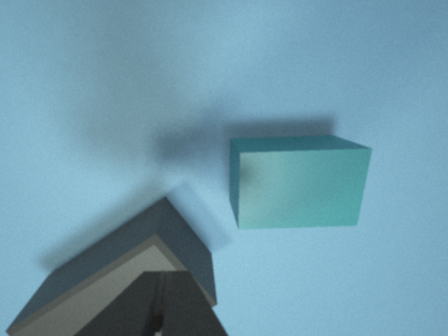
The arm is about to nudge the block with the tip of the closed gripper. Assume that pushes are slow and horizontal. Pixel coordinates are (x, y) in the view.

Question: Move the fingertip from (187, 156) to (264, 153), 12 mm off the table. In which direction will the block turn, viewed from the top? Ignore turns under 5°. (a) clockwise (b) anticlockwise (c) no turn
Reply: a
